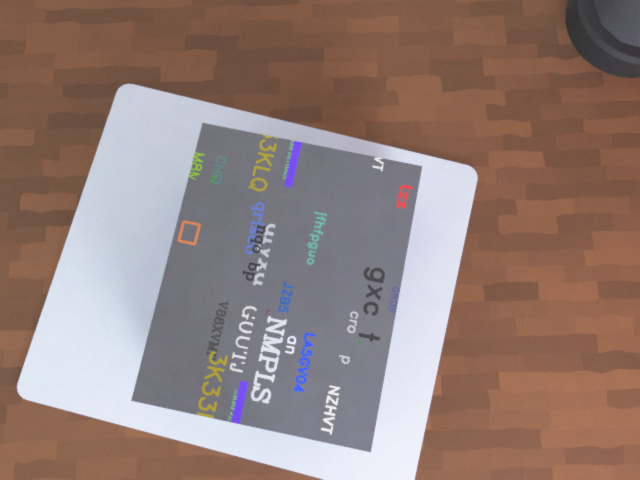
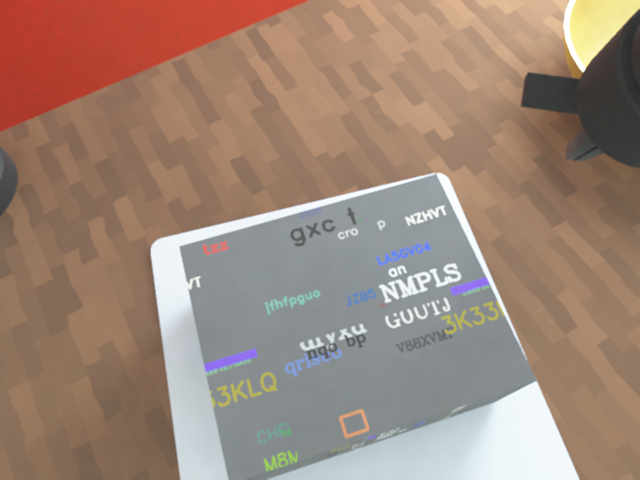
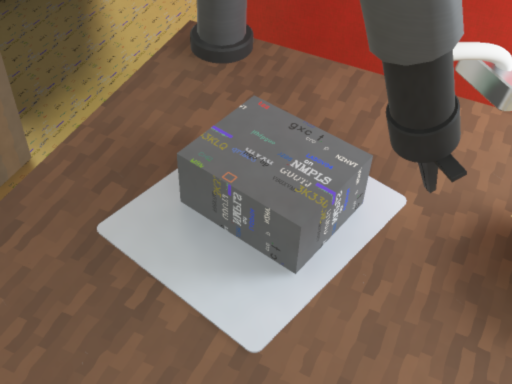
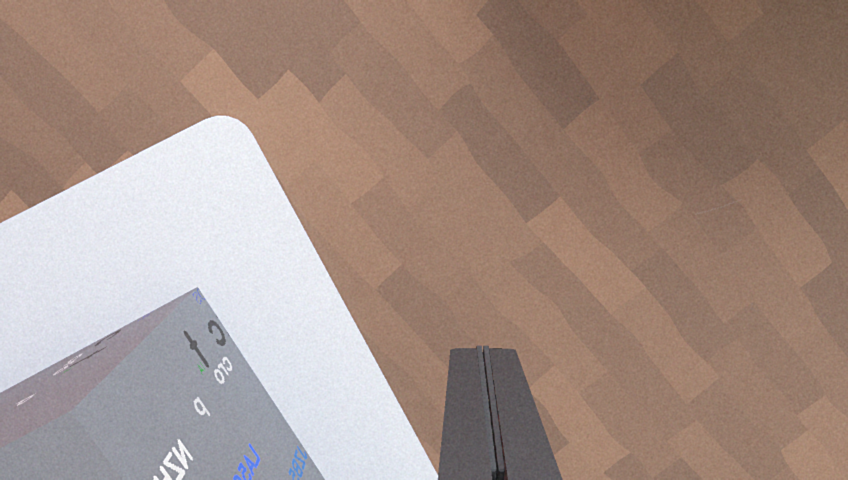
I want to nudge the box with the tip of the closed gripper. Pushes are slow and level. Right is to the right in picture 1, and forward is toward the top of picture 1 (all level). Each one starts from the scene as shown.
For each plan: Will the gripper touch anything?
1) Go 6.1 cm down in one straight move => No.
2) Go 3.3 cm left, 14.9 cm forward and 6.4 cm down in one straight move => Yes.
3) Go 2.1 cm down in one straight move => No.
